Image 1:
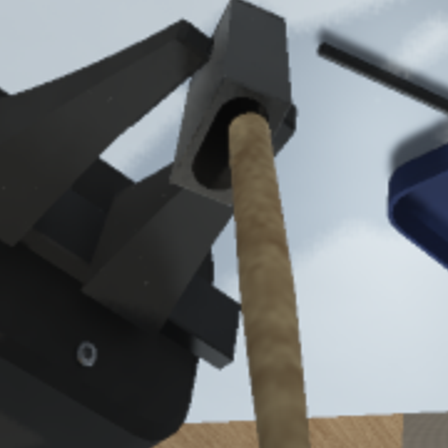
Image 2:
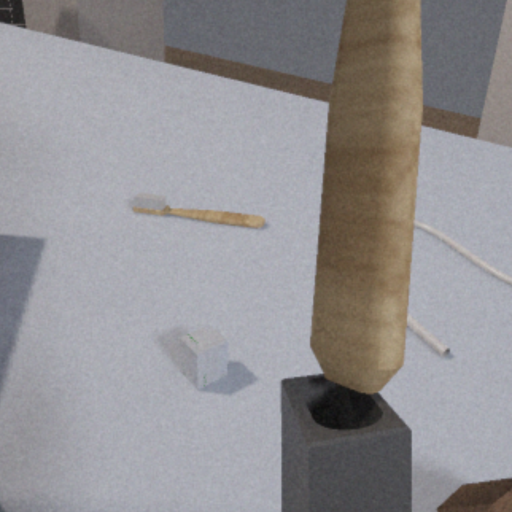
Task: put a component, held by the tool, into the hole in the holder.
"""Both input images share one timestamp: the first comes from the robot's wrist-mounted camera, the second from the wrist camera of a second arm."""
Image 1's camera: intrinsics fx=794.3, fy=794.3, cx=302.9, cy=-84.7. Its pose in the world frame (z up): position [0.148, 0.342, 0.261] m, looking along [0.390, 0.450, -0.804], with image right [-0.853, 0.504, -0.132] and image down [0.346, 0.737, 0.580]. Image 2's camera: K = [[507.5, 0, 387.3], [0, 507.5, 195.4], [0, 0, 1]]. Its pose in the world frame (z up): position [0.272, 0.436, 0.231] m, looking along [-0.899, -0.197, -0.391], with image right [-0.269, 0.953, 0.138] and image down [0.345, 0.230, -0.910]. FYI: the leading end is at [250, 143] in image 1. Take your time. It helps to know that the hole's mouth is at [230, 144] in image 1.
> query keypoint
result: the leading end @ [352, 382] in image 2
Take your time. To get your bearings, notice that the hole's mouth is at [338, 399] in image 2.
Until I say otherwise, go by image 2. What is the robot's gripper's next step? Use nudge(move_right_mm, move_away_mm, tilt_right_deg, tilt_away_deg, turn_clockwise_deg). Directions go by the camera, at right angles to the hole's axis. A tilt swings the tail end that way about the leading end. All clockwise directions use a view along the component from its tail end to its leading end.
nudge(-1.9, -2.8, -5, -1, 31)
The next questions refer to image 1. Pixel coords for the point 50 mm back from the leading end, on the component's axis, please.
[280, 409]
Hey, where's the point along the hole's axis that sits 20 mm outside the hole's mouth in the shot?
[225, 219]
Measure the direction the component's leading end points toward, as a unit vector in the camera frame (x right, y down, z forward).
[-0.13, -0.27, 0.95]
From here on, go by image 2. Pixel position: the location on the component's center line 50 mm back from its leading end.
[379, 27]
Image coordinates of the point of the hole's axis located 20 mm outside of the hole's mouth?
[338, 250]
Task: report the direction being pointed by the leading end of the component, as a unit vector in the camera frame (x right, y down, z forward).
[-0.07, 1.00, -0.02]
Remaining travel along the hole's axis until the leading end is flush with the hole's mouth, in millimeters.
1.2 mm
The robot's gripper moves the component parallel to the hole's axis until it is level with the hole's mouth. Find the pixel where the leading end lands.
[352, 391]
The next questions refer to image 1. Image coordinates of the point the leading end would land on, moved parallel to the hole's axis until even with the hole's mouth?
[250, 139]
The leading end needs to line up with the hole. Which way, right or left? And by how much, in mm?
Left, 3.2 mm
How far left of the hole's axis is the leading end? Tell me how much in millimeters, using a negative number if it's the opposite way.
-3.2
